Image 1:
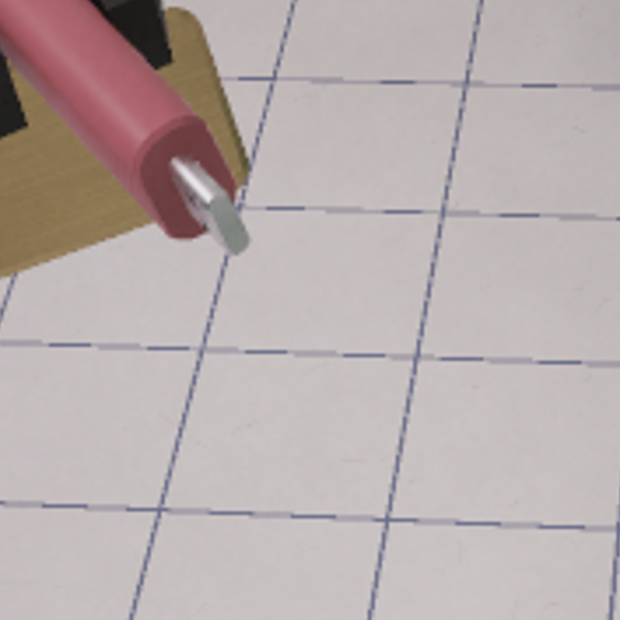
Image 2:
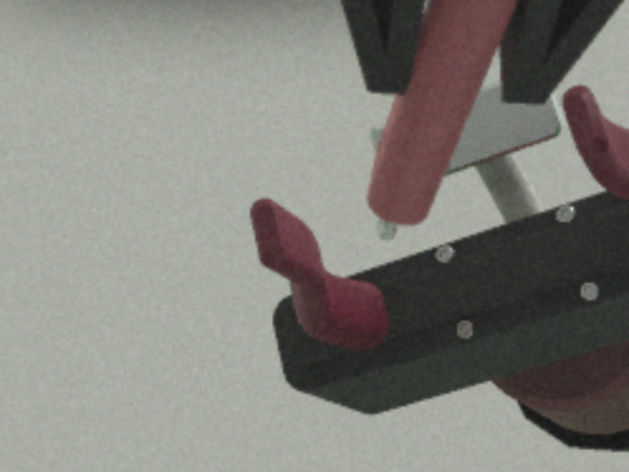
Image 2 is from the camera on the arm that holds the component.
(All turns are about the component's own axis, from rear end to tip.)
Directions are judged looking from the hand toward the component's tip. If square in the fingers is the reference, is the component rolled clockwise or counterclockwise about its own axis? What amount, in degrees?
8 degrees clockwise
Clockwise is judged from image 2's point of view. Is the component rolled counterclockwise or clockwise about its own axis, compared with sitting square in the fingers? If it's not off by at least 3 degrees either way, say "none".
Clockwise
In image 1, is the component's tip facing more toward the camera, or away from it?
Toward
